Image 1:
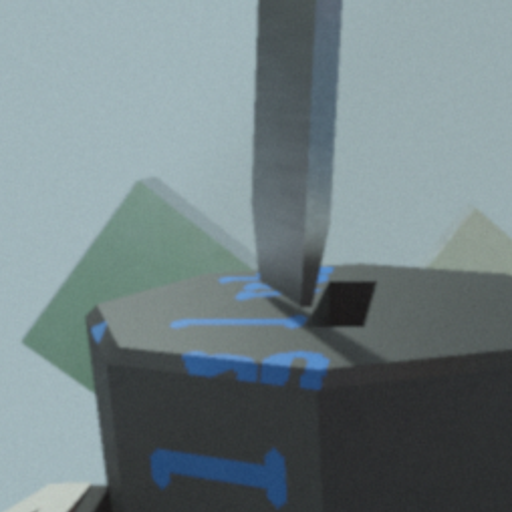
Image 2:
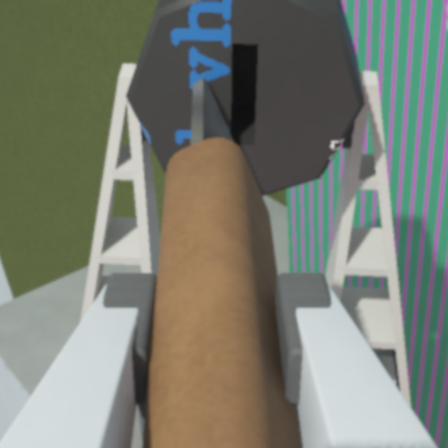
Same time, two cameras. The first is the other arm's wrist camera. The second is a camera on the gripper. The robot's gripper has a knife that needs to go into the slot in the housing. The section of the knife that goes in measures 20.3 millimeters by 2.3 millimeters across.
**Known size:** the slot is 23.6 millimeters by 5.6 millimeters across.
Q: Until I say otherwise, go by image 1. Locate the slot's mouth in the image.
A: [344, 301]
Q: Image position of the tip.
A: [284, 293]
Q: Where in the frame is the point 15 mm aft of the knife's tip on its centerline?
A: [290, 138]
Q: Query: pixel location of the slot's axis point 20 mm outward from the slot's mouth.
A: [338, 98]
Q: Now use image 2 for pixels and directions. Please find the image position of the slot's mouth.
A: [243, 96]
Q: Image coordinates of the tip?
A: [216, 110]
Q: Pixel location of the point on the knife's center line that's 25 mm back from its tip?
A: [218, 161]
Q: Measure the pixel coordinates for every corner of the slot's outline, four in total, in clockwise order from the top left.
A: [231, 43], [258, 44], [254, 145], [230, 144]
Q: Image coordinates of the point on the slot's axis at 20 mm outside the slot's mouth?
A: [238, 139]
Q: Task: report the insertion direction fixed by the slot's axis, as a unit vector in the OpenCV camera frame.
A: [0.08, -0.67, 0.74]
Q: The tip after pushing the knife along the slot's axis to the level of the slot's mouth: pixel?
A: [217, 107]
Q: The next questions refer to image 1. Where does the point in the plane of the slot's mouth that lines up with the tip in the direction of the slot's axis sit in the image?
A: [284, 307]
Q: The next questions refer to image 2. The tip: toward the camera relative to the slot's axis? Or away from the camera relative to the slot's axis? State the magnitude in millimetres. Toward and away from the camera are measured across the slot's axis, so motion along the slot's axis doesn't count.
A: 3.4 mm away
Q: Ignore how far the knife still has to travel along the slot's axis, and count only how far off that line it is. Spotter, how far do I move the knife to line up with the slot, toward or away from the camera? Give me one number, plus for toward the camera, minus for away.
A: +3.4 mm
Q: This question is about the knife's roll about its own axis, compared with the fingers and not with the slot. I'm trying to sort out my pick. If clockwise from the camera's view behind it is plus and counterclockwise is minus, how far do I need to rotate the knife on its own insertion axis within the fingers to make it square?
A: 23°
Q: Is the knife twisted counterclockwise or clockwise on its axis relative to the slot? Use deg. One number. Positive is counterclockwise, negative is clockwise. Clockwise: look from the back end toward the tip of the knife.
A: 23
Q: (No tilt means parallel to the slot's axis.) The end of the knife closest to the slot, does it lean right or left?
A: It leans left.
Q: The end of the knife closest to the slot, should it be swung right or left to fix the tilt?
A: It should be swung right.
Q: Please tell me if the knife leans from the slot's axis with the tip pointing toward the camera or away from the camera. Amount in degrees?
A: 4 degrees away
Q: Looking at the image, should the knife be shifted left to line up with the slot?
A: No
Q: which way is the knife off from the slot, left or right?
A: left
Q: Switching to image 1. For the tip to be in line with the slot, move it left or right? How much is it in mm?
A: 6.2 mm right
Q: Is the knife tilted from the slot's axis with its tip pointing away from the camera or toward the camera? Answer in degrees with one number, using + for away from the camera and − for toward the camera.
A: -2
